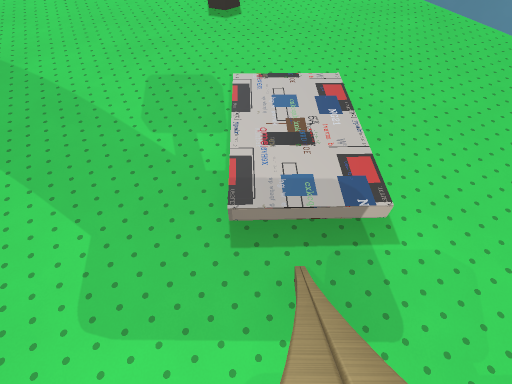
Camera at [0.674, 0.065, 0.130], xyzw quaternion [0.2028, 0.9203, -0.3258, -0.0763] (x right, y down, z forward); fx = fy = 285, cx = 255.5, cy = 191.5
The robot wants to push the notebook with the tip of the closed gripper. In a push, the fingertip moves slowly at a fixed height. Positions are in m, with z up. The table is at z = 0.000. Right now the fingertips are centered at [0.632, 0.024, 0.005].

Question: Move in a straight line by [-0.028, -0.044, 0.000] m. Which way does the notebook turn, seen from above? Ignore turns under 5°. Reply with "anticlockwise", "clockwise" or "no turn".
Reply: no turn

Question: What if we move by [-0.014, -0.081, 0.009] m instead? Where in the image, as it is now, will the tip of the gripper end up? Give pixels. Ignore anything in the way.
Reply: [253, 142]

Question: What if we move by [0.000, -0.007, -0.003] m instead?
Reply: [290, 262]
